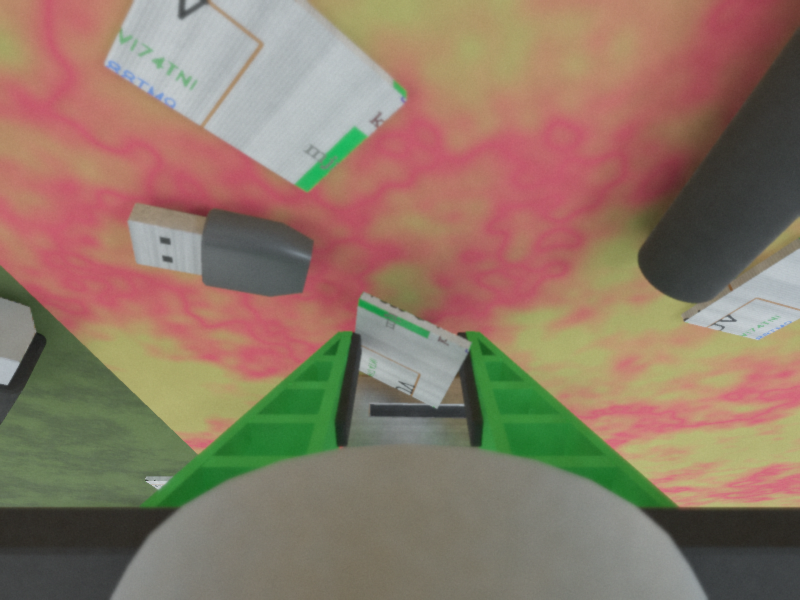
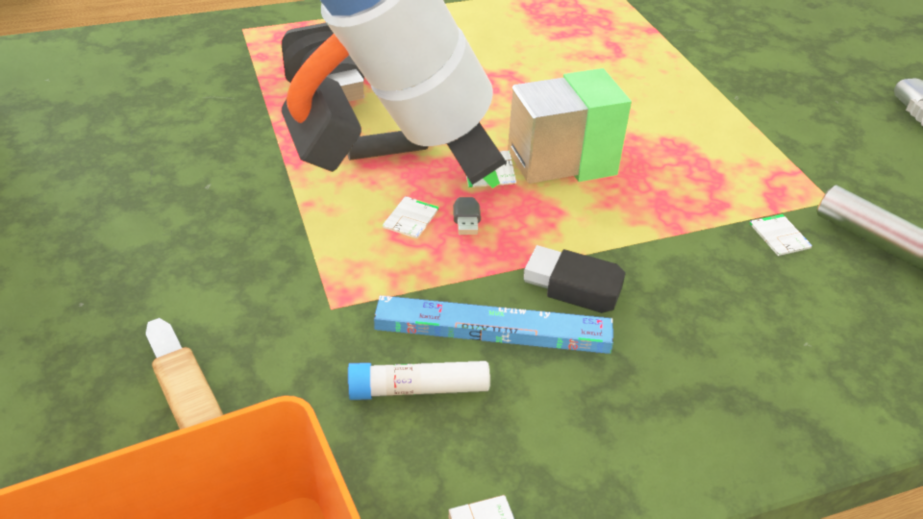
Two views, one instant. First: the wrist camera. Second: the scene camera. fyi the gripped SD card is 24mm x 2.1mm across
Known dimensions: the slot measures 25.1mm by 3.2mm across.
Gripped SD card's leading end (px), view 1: [395, 384]
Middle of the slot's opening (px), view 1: [418, 410]
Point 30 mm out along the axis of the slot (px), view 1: [427, 354]
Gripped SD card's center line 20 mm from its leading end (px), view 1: [406, 347]
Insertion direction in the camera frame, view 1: [-0.04, 0.58, 0.81]
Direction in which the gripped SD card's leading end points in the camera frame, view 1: [-0.15, 0.55, 0.82]
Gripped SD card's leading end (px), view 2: [512, 167]
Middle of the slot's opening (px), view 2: [518, 154]
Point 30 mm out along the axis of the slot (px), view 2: [475, 162]
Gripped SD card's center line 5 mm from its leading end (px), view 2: [505, 167]
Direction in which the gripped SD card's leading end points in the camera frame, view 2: [0.98, -0.10, 0.20]
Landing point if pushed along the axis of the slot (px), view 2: [521, 165]
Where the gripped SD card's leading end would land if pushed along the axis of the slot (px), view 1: [394, 393]
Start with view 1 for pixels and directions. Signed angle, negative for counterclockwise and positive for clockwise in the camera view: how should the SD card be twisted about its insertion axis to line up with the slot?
-24°
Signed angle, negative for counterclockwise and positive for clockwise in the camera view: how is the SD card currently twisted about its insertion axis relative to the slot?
24°
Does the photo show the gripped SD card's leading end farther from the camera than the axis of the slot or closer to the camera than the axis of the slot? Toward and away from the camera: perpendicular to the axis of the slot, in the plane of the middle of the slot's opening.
Farther
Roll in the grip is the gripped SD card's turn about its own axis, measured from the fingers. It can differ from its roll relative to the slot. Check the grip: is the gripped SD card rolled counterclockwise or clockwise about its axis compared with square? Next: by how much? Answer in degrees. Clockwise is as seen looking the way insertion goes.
25° clockwise
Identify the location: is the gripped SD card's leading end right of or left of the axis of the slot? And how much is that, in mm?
7 mm left
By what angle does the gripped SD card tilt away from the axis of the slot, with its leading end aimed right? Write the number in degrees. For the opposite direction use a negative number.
-6
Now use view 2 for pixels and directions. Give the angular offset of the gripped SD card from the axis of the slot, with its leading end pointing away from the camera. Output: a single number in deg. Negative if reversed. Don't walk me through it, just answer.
-3
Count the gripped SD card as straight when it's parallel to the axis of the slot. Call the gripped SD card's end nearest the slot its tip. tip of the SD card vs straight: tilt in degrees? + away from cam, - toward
-3°
